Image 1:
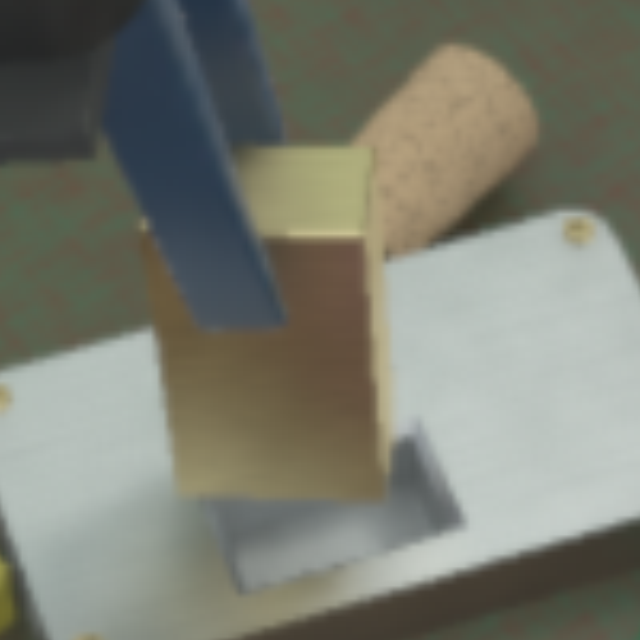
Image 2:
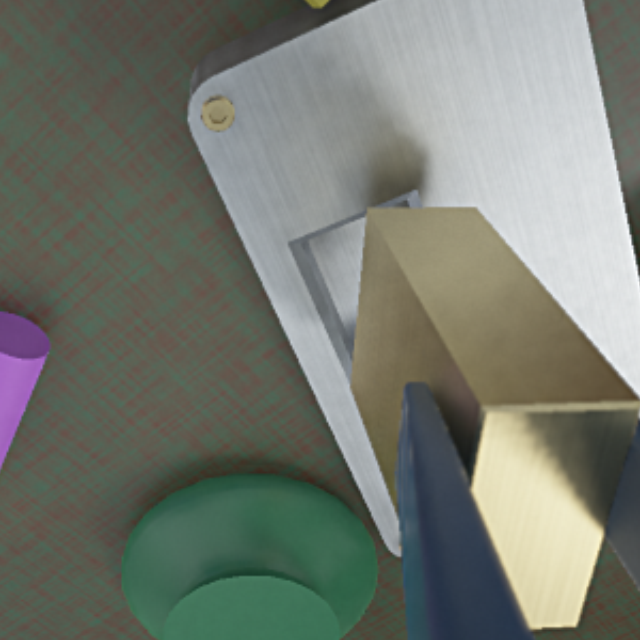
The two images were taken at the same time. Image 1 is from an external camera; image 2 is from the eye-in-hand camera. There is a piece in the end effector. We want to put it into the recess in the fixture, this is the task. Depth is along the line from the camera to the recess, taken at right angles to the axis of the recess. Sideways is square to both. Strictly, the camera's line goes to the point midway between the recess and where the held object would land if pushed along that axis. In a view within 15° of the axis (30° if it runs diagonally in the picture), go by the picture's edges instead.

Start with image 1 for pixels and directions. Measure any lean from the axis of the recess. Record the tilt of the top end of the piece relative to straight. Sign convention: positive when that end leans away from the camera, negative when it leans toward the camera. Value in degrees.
5°
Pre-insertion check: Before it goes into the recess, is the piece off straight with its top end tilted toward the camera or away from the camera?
Its top end is tilted 5° away from the camera.
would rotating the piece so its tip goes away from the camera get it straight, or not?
yes
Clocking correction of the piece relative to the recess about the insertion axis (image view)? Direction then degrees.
CCW 25 deg
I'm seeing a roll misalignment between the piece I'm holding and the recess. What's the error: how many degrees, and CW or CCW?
25° CW
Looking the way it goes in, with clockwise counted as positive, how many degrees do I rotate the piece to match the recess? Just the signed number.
-25
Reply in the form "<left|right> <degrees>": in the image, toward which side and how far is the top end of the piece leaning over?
left 3
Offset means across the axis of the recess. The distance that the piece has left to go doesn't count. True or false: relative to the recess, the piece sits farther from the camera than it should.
True
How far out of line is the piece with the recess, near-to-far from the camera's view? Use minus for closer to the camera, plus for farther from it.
+2.6 mm
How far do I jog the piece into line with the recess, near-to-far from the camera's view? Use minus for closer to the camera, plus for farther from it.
-2.6 mm
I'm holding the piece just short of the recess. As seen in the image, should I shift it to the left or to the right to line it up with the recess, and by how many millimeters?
To the right, 6.9 mm
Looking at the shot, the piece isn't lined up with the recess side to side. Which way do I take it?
Right
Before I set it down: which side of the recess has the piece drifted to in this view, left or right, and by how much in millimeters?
Left, 6.9 millimeters
